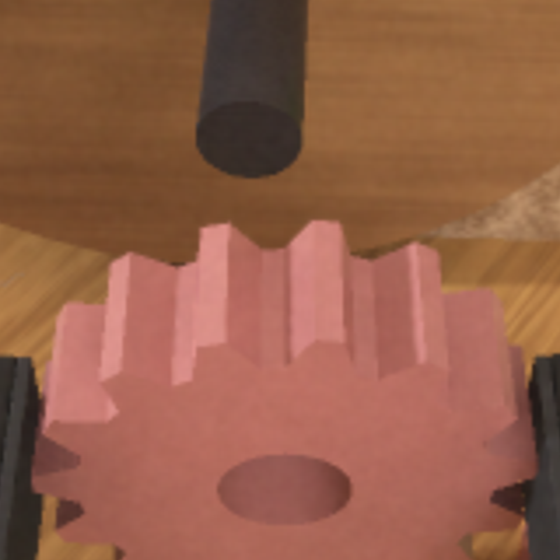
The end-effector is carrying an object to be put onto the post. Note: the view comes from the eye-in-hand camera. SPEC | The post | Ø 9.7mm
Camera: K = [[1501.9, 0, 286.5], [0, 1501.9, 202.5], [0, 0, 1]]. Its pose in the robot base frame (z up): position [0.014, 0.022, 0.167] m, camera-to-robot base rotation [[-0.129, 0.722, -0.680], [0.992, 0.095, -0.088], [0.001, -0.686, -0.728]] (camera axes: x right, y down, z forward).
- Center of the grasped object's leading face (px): (284, 376)
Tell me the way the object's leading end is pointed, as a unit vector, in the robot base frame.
[-0.99, -0.13, 0.02]
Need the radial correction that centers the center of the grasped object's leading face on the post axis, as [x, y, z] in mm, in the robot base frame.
[0.4, -4.1, 4.2]
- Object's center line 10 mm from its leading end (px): (284, 482)
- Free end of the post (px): (248, 140)
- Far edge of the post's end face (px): (247, 177)
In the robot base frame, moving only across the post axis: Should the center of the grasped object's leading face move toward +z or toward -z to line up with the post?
+z
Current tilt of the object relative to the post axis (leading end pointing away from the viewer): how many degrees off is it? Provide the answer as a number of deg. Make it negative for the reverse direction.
-1
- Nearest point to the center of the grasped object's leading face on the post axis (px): (232, 342)
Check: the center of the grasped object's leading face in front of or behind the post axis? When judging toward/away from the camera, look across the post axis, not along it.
Behind
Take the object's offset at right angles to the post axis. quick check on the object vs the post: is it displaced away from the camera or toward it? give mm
away from the camera, 3.9 mm
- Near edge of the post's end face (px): (250, 101)
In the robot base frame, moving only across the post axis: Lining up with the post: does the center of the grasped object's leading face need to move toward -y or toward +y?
-y
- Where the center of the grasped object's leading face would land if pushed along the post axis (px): (294, 174)
